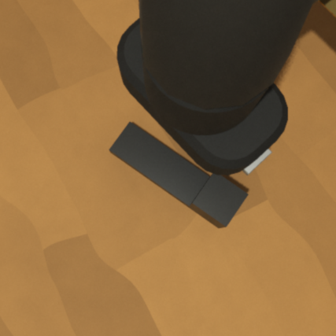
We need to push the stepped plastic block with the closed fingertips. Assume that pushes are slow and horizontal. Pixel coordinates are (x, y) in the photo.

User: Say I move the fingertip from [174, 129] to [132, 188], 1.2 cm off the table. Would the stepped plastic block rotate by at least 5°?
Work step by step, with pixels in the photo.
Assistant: In the photo, it goes mostly down.
The center of mass is at [190, 184].
The push's line passes left of the center of mass.
Pushing down, left of the center of mass, turns it counterclockwise.
Answer: Yes.
